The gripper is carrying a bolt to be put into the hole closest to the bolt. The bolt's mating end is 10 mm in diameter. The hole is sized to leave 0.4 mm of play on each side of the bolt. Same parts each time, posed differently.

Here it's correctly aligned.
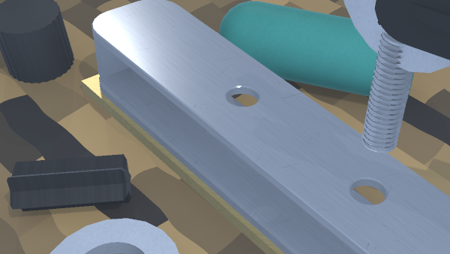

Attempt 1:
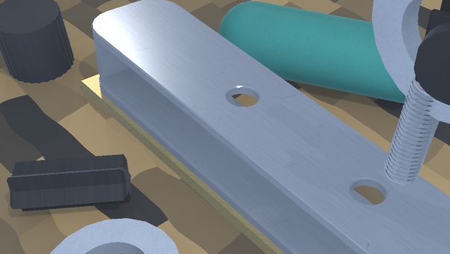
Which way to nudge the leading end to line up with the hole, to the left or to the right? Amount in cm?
0.8 cm left
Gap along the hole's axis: 1.2 cm
